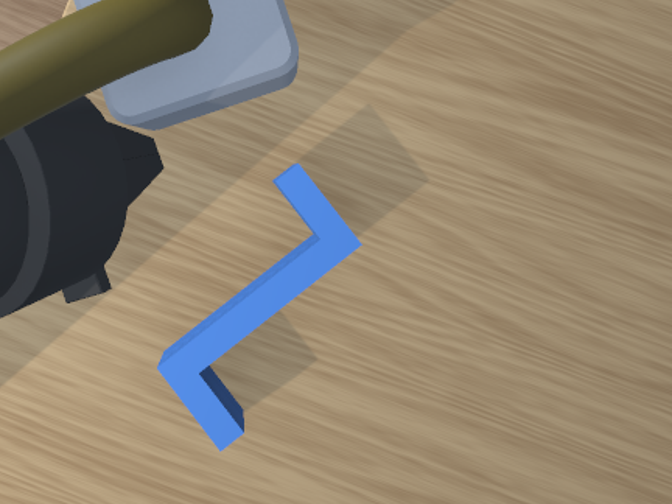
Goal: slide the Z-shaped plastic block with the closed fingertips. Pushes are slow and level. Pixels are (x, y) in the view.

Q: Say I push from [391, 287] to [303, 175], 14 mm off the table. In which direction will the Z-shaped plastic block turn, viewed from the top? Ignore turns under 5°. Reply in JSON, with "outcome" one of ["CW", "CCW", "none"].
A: {"outcome": "CCW"}
